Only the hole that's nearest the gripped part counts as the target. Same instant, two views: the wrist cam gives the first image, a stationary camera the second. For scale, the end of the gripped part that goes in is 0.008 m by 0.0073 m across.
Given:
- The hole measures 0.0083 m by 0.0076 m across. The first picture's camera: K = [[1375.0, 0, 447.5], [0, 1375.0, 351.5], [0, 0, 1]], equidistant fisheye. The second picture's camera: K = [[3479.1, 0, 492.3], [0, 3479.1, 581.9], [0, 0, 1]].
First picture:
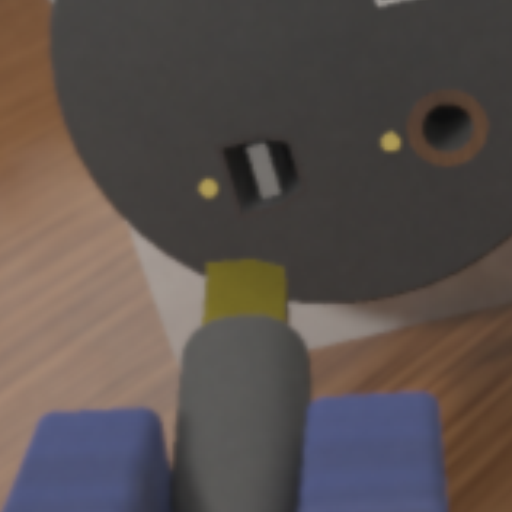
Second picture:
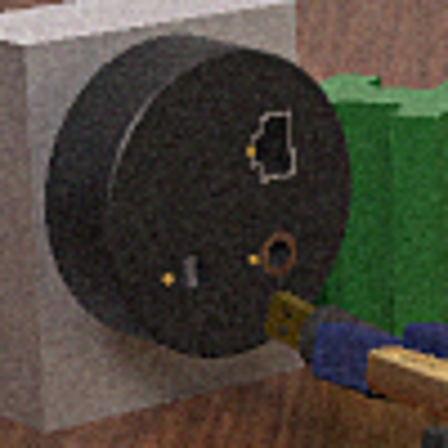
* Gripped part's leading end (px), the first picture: (249, 293)
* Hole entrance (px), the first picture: (263, 173)
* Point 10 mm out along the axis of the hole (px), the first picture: (256, 204)
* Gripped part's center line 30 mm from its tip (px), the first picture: (243, 501)
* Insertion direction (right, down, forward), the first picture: [-0.05, -0.46, 0.89]
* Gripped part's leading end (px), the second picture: (281, 312)
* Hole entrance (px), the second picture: (193, 272)
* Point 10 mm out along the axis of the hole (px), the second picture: (224, 282)
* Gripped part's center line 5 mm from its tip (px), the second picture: (297, 321)
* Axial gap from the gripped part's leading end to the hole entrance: 27.6 mm
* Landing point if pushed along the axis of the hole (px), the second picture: (194, 284)
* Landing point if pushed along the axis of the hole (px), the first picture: (269, 193)

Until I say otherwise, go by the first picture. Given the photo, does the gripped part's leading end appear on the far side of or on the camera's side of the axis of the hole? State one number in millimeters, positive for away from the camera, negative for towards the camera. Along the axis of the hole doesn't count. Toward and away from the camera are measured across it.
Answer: 2.2

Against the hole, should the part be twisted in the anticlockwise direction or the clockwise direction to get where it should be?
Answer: anticlockwise

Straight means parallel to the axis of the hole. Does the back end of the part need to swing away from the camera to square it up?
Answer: No

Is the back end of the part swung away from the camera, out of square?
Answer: Yes

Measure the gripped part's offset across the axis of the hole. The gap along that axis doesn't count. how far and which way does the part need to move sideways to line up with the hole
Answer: 1.2 mm left

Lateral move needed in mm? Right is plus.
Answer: -1.2 mm

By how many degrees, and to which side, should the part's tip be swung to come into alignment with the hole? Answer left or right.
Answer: 5.0 degrees, right

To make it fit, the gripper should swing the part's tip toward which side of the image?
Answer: Right
